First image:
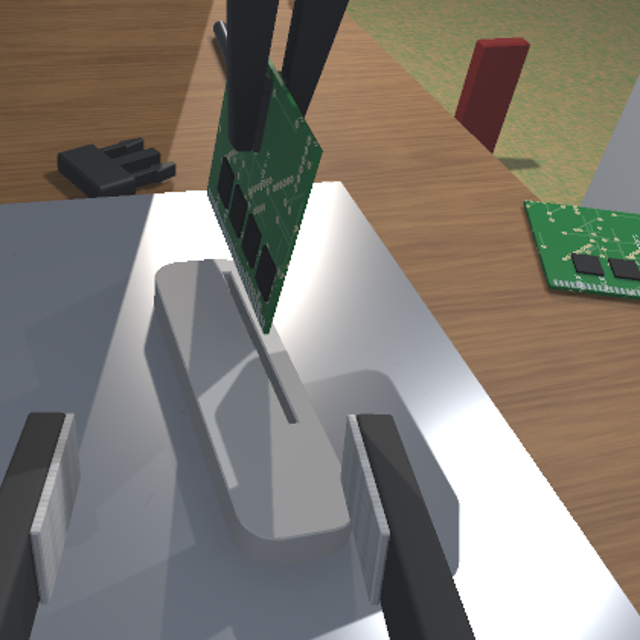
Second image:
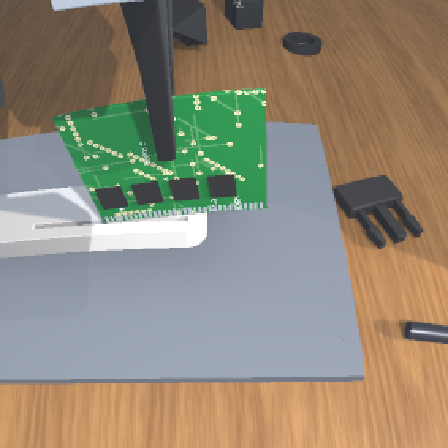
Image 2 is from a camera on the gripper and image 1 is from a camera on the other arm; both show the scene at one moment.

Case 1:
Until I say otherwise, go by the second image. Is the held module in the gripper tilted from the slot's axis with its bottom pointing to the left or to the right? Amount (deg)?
6° right
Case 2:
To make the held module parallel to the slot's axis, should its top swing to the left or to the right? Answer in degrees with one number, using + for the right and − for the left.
6
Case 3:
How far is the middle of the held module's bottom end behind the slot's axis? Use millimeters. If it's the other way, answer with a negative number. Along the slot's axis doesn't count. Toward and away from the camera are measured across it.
-9.2
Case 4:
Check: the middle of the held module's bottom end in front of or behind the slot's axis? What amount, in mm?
9.2 mm in front
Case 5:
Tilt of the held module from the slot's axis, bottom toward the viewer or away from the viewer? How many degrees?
3° away
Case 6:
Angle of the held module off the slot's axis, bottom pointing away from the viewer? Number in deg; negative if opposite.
3
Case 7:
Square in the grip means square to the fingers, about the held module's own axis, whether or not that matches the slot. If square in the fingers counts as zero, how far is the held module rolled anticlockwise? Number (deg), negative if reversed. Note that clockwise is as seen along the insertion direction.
0
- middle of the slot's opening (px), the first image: x=256, y=340
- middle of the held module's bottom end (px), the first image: x=235, y=259
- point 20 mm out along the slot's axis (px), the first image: x=264, y=283
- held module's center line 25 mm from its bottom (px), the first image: x=250, y=190
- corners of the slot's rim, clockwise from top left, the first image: x=223, y=273, x=230, y=273, x=296, y=419, x=288, y=421
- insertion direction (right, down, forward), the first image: [-0.08, 0.68, 0.73]
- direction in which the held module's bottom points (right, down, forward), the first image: [-0.17, 0.61, 0.77]
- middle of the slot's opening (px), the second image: x=107, y=220
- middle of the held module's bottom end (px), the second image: x=183, y=213
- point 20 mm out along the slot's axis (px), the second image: x=97, y=187
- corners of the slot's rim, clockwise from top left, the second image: x=35, y=224, x=185, y=215, x=185, y=219, x=34, y=228
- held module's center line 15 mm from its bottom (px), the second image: x=177, y=189
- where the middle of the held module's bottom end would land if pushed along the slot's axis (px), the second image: x=184, y=221
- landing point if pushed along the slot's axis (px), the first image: x=233, y=273
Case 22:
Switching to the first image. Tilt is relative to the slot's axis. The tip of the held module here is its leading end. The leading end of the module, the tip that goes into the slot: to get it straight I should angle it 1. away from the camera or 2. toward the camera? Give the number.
2
